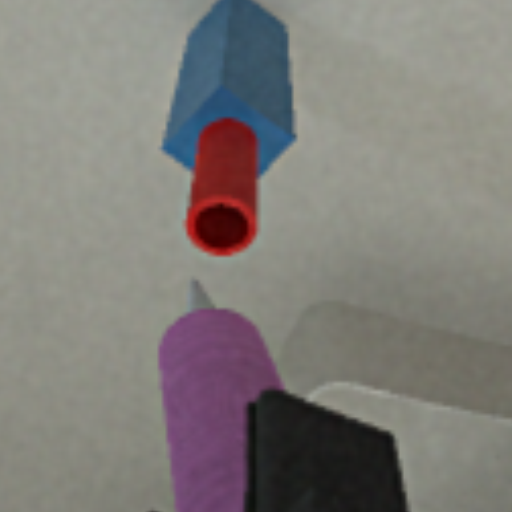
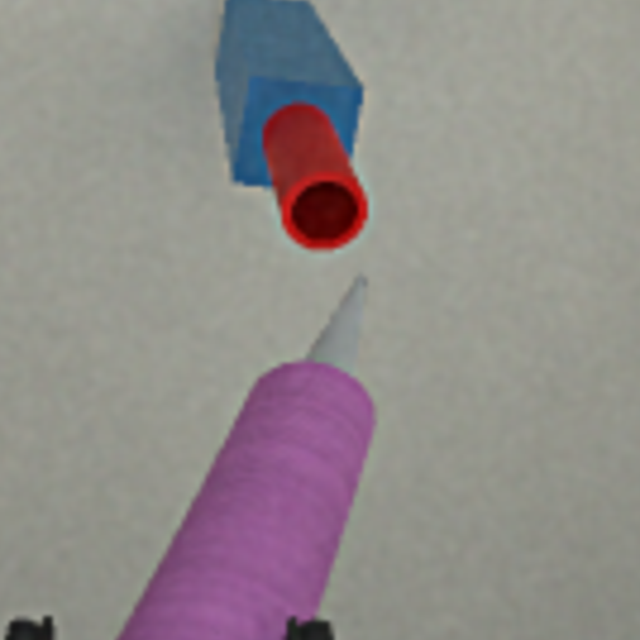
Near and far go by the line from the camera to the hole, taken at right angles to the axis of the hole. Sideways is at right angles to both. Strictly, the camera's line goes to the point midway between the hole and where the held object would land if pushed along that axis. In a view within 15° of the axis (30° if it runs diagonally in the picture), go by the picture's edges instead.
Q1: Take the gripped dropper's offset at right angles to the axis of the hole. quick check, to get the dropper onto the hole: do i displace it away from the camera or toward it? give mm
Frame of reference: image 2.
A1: toward the camera, 4.5 mm

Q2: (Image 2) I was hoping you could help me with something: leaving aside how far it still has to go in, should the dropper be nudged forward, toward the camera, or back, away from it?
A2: forward

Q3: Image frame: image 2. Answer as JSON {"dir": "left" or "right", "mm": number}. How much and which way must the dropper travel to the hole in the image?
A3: {"dir": "left", "mm": 1.8}

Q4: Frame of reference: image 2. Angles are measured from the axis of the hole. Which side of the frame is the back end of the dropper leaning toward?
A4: Left
